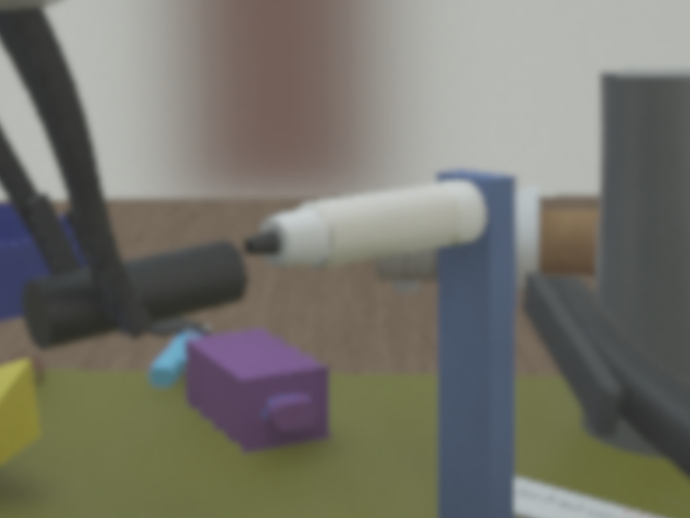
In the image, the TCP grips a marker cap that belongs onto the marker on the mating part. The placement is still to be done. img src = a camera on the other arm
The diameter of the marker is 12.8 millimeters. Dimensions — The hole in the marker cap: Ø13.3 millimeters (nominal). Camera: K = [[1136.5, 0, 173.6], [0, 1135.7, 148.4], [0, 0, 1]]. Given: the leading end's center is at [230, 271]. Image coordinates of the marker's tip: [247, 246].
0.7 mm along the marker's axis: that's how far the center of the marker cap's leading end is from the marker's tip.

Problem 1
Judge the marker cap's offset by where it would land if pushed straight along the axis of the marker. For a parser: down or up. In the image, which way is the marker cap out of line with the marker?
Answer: down
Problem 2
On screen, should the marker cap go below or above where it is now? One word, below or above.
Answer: above
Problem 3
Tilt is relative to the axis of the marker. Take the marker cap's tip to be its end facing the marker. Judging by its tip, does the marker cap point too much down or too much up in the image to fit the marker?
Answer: up
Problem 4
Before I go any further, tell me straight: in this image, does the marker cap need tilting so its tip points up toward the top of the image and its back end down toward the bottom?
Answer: No
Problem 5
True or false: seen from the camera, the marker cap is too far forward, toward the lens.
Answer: False
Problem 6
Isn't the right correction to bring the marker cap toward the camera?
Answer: Yes
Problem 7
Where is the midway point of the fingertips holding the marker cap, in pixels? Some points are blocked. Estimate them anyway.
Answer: [110, 322]
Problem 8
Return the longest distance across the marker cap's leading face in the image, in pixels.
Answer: 65 px
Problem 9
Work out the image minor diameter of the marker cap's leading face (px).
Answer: 33 px
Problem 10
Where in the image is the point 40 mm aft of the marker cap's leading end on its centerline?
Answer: [75, 306]
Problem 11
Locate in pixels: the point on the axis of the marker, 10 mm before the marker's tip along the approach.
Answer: [211, 252]
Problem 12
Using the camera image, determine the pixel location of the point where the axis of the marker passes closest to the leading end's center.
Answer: [245, 247]
